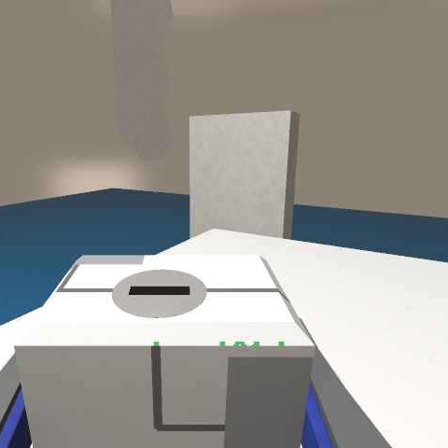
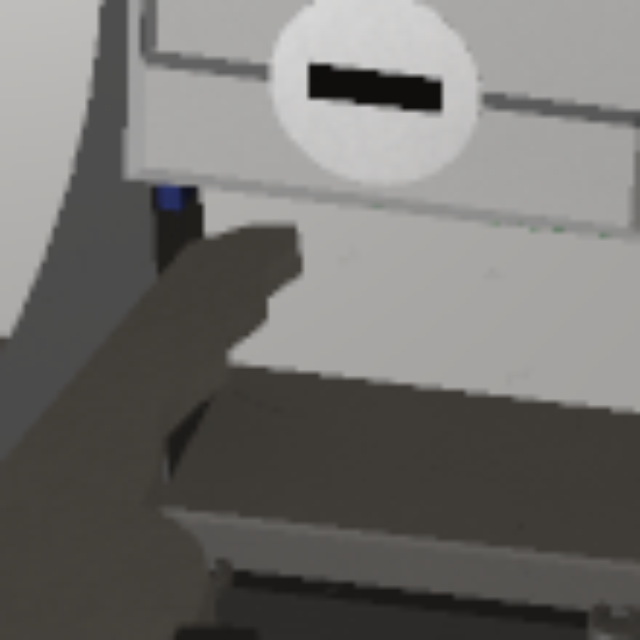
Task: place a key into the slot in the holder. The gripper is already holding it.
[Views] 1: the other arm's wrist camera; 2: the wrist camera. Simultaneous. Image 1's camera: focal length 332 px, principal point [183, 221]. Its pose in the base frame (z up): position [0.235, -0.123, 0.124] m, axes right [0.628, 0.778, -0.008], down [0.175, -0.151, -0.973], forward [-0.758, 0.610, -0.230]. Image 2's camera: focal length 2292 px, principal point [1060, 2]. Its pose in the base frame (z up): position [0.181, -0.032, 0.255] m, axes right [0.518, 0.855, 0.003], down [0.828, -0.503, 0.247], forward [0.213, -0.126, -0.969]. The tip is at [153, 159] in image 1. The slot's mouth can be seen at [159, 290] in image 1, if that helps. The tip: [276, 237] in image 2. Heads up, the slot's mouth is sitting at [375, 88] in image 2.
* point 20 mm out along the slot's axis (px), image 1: [156, 161]
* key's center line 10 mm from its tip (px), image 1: [151, 76]
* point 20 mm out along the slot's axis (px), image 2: [283, 204]
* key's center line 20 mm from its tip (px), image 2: [156, 394]
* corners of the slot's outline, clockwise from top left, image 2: [308, 61], [443, 78], [441, 114], [307, 97]
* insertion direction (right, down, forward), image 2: [0.00, -0.32, 0.95]
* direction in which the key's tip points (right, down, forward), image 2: [0.00, -0.32, 0.95]
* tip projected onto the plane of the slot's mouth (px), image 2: [371, 115]
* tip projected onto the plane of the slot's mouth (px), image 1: [157, 297]

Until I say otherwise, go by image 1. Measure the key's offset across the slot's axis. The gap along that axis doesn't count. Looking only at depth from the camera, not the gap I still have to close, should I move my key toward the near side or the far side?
Toward the far side.

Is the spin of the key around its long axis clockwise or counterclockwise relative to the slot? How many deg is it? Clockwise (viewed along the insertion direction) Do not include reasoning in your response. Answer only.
7.7° counterclockwise

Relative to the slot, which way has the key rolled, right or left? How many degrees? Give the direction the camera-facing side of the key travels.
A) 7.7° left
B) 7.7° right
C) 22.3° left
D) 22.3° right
B
